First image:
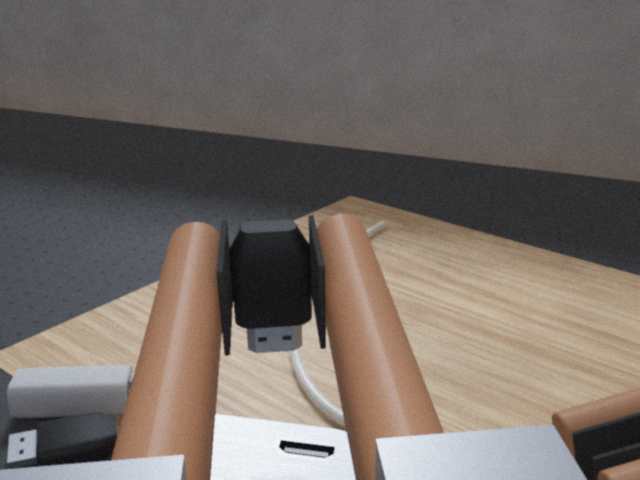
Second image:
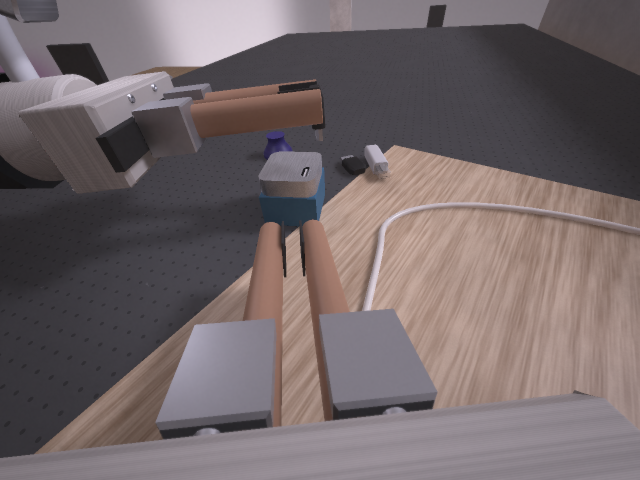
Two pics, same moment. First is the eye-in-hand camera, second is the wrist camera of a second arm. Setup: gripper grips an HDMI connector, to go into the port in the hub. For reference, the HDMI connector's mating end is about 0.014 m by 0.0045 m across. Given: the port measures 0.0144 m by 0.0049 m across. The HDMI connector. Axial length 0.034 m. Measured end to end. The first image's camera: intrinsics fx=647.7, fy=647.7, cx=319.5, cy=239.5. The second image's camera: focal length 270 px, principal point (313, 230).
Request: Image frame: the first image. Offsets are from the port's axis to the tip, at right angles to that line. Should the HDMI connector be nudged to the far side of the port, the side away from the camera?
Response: No

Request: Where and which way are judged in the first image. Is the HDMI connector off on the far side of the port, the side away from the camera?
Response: Yes

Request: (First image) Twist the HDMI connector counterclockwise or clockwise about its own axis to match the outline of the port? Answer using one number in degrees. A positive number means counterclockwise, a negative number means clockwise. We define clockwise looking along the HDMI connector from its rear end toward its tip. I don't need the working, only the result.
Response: -13

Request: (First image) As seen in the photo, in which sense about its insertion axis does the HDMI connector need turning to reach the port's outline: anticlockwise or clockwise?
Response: clockwise

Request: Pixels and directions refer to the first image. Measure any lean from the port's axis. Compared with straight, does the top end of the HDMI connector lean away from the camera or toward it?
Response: toward

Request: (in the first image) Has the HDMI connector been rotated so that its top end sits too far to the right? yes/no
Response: no

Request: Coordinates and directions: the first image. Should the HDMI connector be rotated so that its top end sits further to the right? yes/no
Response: yes
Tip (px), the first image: (275, 347)
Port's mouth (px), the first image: (306, 449)
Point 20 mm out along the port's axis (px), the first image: (309, 384)
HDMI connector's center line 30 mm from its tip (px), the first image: (269, 242)
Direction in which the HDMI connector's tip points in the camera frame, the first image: [0.02, 0.90, 0.43]
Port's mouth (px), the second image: (305, 171)
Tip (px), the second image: (319, 137)
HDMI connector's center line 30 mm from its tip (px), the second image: (315, 93)
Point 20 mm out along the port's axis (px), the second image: (302, 147)
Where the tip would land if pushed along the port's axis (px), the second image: (320, 165)
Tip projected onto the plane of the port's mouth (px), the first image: (273, 418)
